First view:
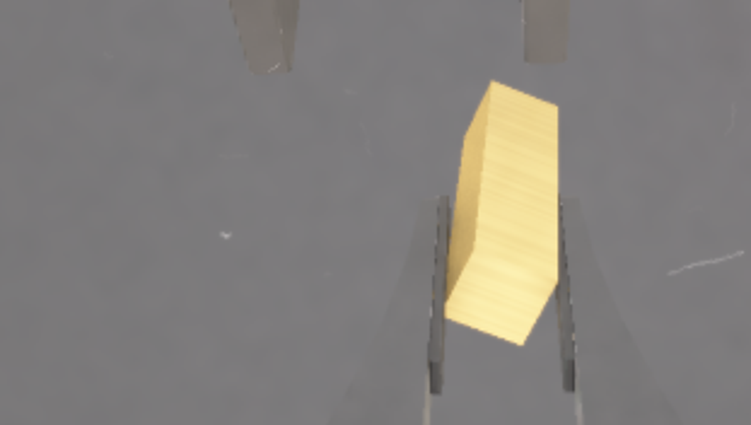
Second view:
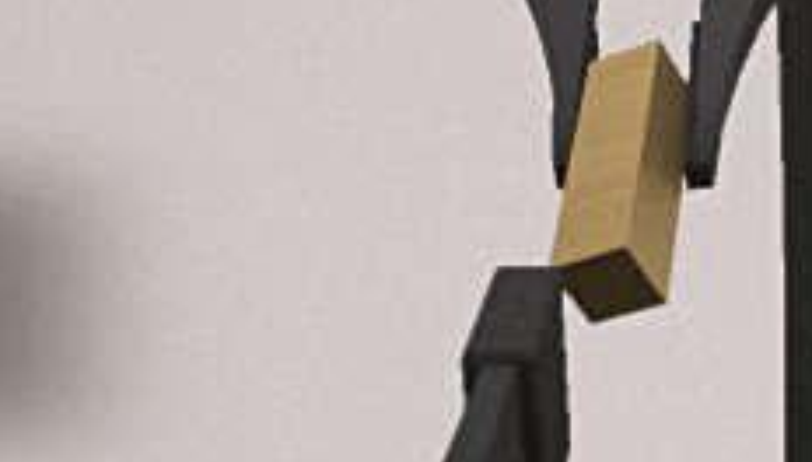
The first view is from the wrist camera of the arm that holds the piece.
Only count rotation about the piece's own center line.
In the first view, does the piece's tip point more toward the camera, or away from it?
Away
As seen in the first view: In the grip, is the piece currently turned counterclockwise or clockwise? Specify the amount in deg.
23.8° clockwise
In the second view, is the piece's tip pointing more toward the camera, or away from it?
Toward
